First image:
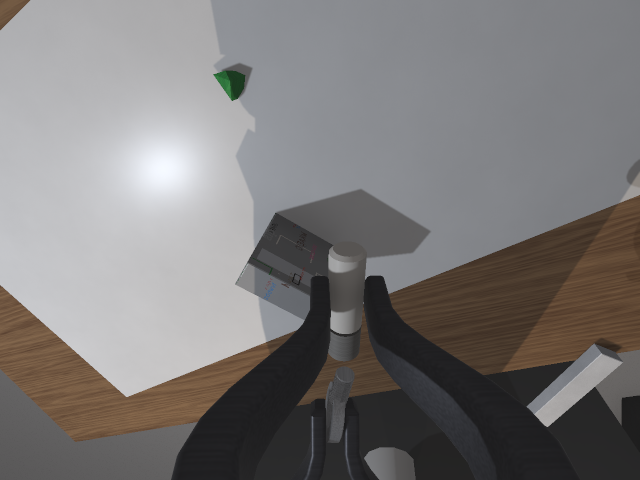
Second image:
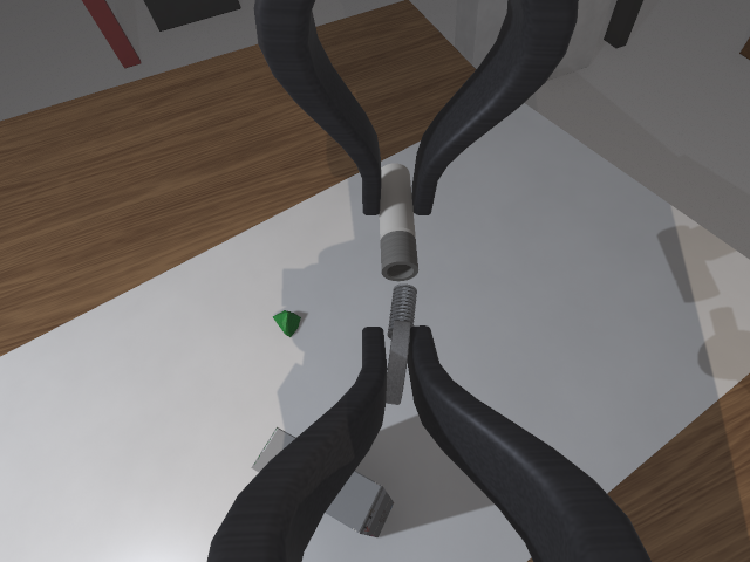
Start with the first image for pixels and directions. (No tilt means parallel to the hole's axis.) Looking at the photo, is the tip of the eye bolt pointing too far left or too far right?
It's pointing too far right.
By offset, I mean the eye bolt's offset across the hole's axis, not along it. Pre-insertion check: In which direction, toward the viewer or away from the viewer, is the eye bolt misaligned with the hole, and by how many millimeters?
Toward the viewer, 4 mm
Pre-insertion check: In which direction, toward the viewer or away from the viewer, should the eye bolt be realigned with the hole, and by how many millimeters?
Away from the viewer, 4 mm
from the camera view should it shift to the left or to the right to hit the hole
to the left
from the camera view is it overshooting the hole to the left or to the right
to the right
